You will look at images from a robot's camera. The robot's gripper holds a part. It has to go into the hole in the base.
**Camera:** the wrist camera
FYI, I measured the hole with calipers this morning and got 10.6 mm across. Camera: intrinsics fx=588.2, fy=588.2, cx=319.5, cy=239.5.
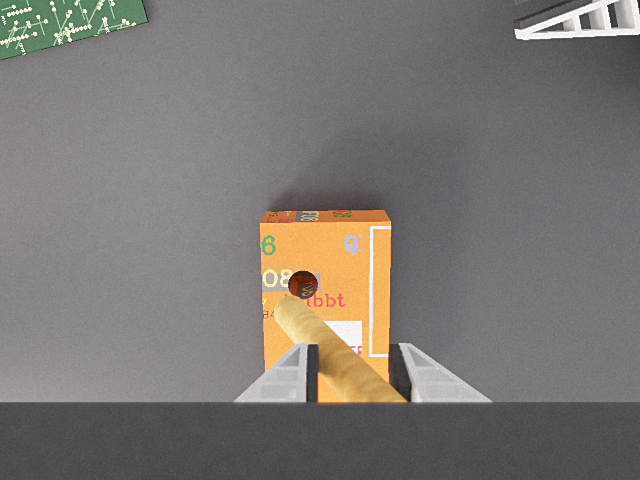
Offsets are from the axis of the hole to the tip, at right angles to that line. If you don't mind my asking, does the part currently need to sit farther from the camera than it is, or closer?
farther
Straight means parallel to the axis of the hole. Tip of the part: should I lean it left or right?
Right.
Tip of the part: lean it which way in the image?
Right
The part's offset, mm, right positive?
-3.1 mm
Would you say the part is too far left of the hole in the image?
Yes
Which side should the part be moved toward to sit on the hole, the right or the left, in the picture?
right
